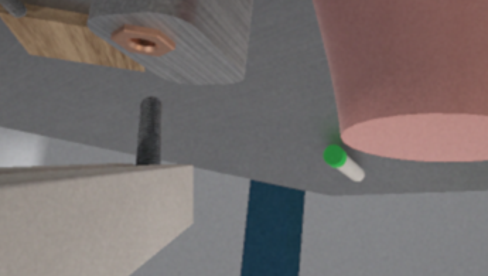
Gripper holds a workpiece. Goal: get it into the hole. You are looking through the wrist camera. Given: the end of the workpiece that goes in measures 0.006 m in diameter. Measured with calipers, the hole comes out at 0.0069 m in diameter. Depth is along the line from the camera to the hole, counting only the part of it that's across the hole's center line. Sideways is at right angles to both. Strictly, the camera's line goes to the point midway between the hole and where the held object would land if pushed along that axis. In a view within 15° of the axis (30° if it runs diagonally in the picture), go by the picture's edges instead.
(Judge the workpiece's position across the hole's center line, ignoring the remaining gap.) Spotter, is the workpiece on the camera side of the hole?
No

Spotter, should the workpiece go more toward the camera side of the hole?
Yes

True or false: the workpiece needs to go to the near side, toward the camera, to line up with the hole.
True

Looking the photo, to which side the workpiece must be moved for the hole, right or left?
Left

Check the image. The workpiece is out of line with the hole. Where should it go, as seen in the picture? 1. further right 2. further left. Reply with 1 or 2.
2

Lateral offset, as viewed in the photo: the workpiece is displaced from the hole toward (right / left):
Right

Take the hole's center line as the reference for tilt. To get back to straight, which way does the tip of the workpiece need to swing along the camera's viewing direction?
Toward the camera

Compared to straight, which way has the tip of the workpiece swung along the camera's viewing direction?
Away from the camera

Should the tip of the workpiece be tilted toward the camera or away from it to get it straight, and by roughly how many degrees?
Toward the camera, 34°

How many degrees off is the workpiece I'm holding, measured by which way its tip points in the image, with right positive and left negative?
-3°

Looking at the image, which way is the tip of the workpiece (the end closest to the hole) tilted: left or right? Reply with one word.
left
